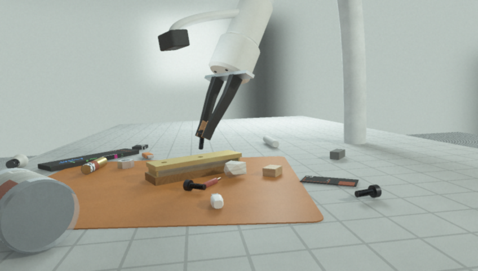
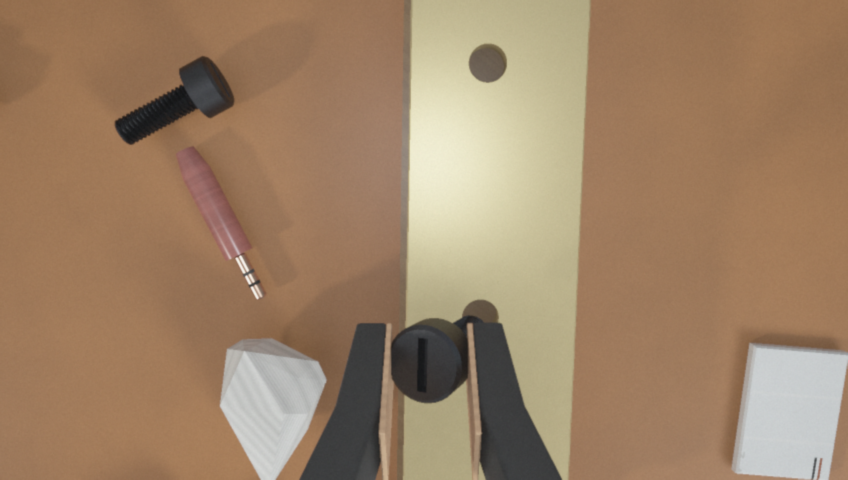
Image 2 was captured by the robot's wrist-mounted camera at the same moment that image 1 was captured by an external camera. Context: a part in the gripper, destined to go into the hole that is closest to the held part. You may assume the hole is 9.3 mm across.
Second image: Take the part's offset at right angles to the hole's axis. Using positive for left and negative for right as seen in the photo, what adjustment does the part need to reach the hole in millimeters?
-3.1 mm
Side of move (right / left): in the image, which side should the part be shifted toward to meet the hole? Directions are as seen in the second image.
Right
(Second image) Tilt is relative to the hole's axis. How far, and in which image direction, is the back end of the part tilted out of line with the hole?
21° to the left
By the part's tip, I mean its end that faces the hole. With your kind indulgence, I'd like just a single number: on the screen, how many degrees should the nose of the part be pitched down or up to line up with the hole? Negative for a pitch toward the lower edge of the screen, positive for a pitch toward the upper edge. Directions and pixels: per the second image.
+2°
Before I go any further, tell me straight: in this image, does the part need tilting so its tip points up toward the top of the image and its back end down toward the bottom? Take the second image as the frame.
Yes
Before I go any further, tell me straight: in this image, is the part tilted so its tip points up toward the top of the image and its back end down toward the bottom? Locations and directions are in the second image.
No
